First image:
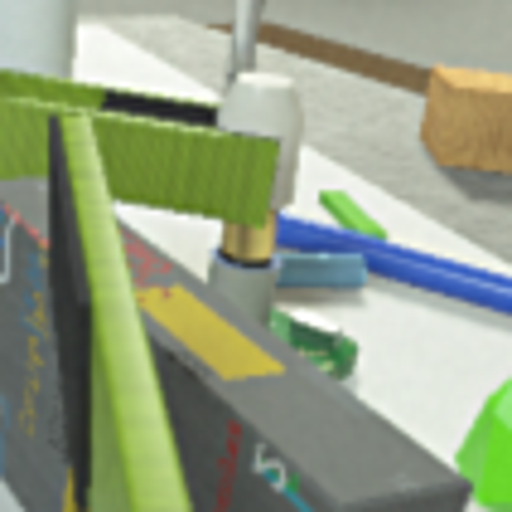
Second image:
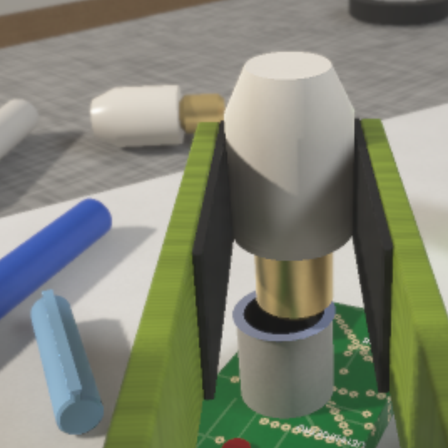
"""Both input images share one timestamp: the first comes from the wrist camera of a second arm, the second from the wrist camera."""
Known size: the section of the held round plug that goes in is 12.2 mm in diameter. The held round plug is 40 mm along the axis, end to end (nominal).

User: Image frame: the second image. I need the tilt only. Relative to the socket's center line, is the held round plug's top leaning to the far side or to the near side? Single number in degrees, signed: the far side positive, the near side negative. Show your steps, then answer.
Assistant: If it were straight, the held round plug would be seen about 58° from end-on
It's seen about 55° from end-on
Its top leans 58 - 55 = 3° to the near side, so its bottom points to the far side
Answer: -3

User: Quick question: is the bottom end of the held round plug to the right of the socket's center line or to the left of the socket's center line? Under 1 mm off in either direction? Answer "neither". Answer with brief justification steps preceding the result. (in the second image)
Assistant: Bottom at x=295, y=304, socket at x=284, y=311
Gap along the axis ≈ 1.0 mm
Pushed straight in, it lands at x=295, y=309
Its miss has a component of 11.6 px right
Scale that way ≈ 6.26 px/mm
Offset = 11.6 / 6.26 = 1.9 mm
Answer: Right

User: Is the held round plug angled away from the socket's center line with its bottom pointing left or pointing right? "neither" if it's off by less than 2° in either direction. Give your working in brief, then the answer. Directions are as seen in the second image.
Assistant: Bottom at x=295, y=304
30 mm back along its center line: x=290, y=131
If it were straight, that would be at x=288, y=127
The difference has a component of 1.8 px right
At about 6.96 px/mm, that's 1.8 / 6.96 = 0.3 mm
Its top leans asin(0.3 / 30) = 1° that way, so its bottom points left
Answer: neither
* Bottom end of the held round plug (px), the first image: x=246, y=256
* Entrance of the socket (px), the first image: x=245, y=257
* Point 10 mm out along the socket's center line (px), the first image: x=251, y=215
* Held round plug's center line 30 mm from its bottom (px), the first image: x=260, y=125
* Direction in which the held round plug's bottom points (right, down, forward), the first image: [-0.05, 0.94, 0.32]
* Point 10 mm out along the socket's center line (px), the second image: x=281, y=256
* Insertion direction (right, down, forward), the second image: [0.01, 0.91, 0.41]
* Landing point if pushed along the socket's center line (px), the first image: x=245, y=260

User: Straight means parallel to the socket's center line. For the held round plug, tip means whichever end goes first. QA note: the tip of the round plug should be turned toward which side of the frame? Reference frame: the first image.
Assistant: Left

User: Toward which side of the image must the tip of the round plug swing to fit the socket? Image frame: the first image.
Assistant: Left
